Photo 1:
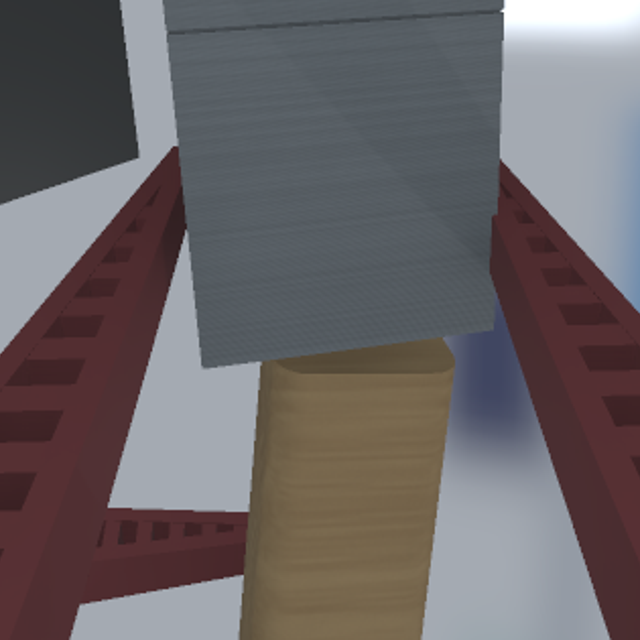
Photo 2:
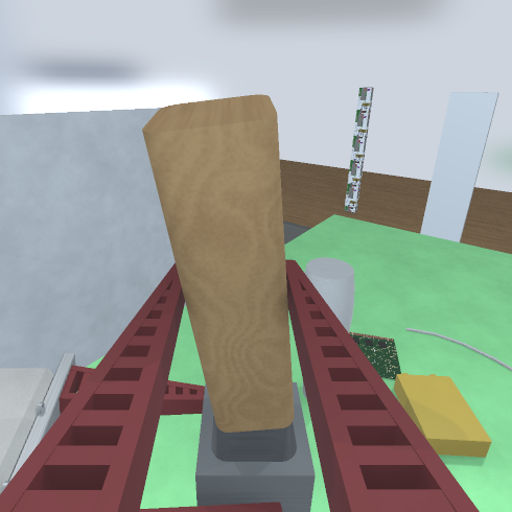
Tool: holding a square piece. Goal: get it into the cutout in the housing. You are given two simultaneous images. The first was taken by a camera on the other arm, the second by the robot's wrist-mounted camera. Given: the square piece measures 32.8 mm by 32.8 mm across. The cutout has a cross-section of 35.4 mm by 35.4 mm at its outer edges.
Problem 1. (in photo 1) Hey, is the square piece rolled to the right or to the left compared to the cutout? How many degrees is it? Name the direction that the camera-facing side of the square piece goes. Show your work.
Across its tip, its midline runs from (269, 326) to (435, 327)
Matched to the cutout, that would run from (269, 326) to (435, 327)
So it's rolled about 0°
Final answer: 0°

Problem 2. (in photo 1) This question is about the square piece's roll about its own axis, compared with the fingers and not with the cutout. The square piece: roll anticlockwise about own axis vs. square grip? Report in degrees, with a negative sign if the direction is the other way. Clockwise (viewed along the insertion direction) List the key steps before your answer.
Across its tip, its midline runs from (269, 326) to (435, 327)
Square in the fingers, that would run from (269, 326) to (435, 326)
So it's rolled about 1° anticlockwise
Final answer: 1

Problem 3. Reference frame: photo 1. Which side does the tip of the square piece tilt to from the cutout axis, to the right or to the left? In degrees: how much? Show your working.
Tip at (354, 326)
50 mm back along its center line: (331, 558)
If it were straight, that would be at (361, 529)
The difference has a component of 30.6 px to the left
At about 4.81 px/mm, that's 30.6 / 4.81 = 6.4 mm
Its rear end leans asin(6.4 / 50) = 7° that way, so its tip points to the right
Final answer: Right, 7°

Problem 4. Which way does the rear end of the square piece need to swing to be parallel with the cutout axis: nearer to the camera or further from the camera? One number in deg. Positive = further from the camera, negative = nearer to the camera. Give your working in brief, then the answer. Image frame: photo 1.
Tip at (354, 326)
50 mm back along its center line: (331, 558)
If it were straight, that would be at (361, 529)
The difference has a component of 31.0 px nearer to the camera
At about 4.38 px/mm, that's 31.0 / 4.38 = 7.1 mm
Its rear end leans asin(7.1 / 50) = 8° that way, so its tip points further from the camera
Final answer: 8

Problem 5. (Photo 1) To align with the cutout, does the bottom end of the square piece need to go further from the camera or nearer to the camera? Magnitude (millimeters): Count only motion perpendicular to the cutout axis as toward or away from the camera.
Nearer, 0.7 mm
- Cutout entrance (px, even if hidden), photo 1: (330, 272)
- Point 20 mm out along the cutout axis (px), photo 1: (334, 363)
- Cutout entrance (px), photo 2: (252, 422)
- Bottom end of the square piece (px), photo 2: (253, 393)
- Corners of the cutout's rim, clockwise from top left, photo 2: (215, 390), (287, 390), (299, 461), (210, 461)
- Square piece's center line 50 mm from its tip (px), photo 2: (240, 309)
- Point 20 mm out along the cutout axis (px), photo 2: (254, 388)
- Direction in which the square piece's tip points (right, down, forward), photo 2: [0.11, 0.86, 0.50]
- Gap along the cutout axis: 12.5 mm
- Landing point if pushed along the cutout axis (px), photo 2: (252, 414)
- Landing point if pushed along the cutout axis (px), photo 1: (352, 269)

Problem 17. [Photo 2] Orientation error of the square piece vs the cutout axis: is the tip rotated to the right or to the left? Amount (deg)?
Right, 6°

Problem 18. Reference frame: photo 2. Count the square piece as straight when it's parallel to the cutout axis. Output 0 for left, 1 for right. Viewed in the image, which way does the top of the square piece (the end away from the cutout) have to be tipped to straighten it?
1
